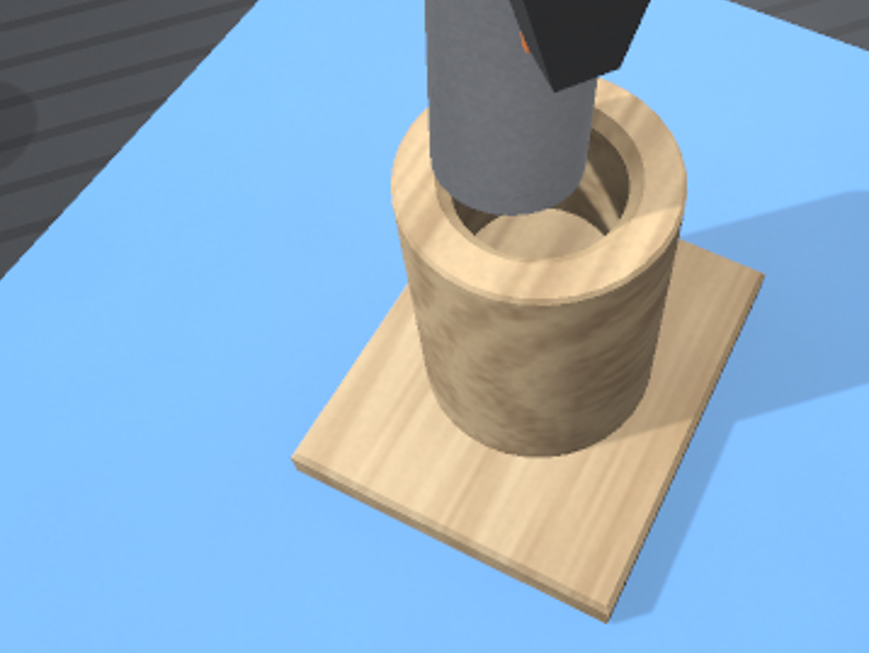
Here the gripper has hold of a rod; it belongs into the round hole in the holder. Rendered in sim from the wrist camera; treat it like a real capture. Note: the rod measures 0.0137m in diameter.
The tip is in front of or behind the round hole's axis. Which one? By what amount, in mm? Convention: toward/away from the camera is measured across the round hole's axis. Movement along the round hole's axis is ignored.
In front, 1.4 mm
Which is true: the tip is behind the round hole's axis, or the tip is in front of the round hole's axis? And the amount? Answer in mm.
In front, 1.4 mm
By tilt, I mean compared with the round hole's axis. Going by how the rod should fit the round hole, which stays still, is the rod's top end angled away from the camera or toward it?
The top end is angled 5 degrees away from the camera.
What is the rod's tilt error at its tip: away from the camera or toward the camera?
The tip is off by 5° toward the camera.
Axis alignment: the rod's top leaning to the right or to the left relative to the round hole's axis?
Right
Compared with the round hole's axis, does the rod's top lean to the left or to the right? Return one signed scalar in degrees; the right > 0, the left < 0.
3
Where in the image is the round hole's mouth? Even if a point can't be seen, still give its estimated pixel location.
[540, 174]
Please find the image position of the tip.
[507, 171]
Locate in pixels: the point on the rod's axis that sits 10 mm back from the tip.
[512, 88]
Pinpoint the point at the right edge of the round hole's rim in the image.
[630, 173]
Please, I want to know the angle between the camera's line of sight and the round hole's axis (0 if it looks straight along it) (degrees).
37°
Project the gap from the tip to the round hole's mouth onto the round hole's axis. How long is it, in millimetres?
2.5 mm
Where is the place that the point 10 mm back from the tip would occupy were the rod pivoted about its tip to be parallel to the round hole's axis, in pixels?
[504, 96]
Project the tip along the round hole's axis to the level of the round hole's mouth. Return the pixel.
[508, 187]
